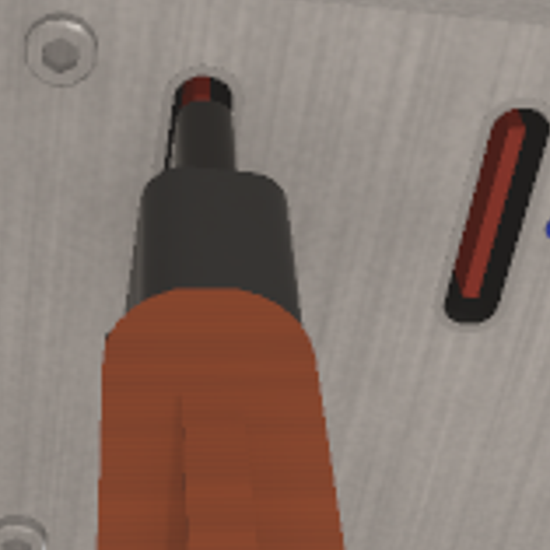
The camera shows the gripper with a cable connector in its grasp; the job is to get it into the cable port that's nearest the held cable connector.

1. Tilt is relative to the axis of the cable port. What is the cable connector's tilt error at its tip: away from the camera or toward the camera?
The tip is off by 7° toward the camera.
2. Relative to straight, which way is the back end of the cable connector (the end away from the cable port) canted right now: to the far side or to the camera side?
Far side
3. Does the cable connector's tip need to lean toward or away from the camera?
It needs to lean away from the camera.
